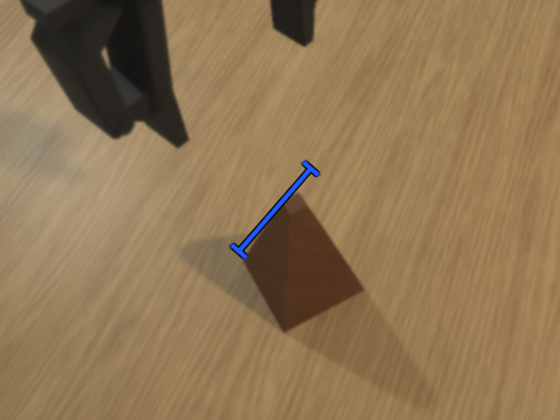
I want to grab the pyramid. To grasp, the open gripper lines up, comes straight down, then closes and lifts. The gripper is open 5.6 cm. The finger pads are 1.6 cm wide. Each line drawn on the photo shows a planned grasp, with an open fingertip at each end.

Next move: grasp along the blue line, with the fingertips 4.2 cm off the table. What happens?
It slips out as the fingers close.
